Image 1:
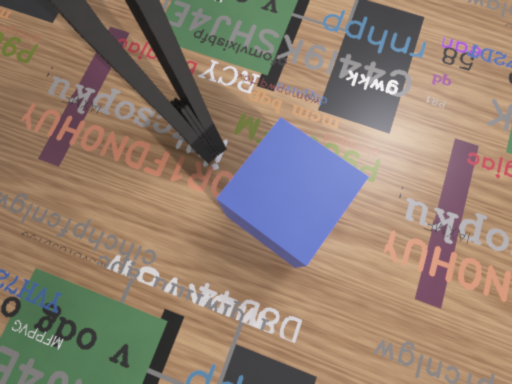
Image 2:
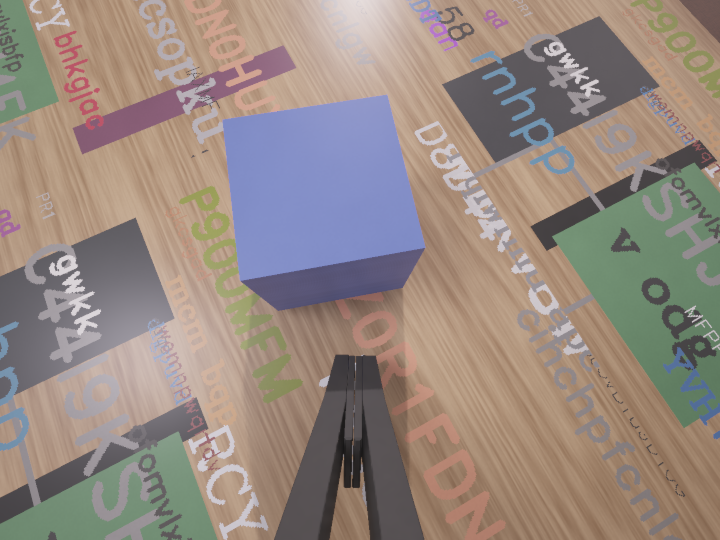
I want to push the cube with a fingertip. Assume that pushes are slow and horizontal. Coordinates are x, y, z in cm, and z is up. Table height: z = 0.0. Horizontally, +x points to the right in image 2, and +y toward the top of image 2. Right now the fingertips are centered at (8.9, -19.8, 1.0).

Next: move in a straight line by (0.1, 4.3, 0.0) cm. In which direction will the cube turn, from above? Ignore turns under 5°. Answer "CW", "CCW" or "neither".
CCW

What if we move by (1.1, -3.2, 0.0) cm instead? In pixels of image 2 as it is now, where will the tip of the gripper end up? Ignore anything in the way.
(389, 477)
